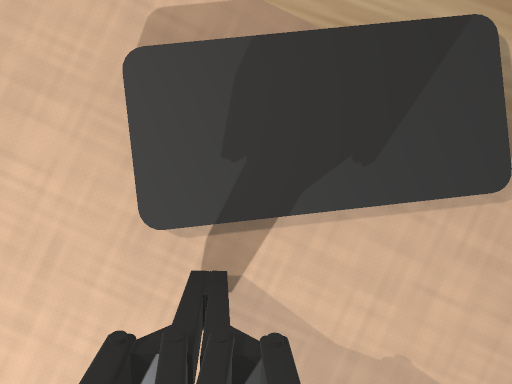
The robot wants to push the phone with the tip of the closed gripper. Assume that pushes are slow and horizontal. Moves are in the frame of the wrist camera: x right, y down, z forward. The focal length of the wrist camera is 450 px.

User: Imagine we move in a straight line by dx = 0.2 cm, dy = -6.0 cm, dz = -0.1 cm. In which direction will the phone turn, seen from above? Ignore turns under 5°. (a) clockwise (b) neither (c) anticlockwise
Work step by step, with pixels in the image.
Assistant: The push goes from [209, 287] to [214, 124].
In the image, it goes mostly up.
The center of mass is at [318, 122].
The push's line passes left of the center of mass.
Pushing up, left of the center of mass, turns it clockwise.
Answer: a

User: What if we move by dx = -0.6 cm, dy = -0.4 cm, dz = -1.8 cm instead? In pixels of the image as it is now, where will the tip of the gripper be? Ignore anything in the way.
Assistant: [186, 285]

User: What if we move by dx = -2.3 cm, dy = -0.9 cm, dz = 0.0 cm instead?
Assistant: [146, 263]
